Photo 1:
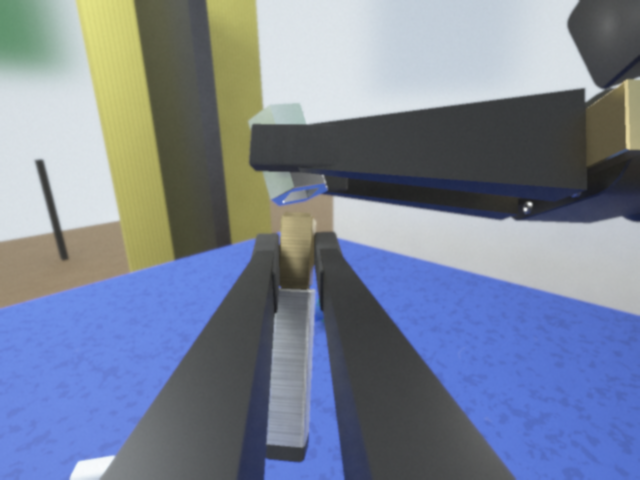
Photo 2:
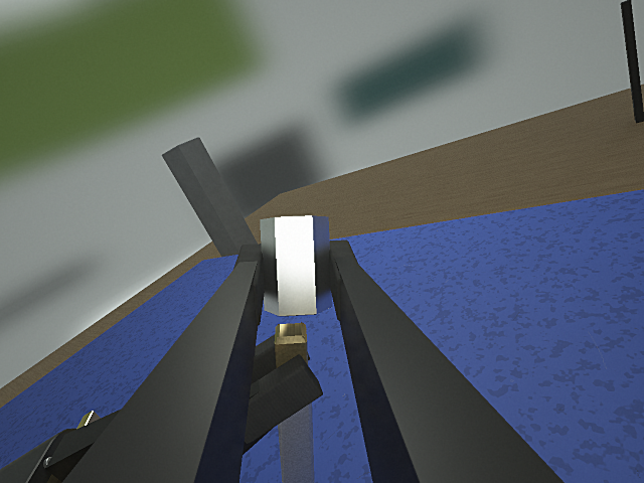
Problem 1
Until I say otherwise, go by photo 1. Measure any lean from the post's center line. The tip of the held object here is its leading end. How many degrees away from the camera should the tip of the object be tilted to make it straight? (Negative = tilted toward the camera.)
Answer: 3°

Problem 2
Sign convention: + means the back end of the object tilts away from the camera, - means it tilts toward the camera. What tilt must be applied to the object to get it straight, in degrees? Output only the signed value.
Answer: -3

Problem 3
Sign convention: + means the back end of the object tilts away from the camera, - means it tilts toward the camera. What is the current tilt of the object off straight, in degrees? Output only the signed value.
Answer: +3

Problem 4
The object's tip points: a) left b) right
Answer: b

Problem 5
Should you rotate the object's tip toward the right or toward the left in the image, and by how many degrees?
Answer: Toward the left, 19°

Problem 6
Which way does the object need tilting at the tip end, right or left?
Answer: Left

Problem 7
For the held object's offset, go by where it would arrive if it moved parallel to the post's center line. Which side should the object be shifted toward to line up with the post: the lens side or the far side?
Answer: the lens side

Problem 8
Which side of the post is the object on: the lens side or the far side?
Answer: the far side
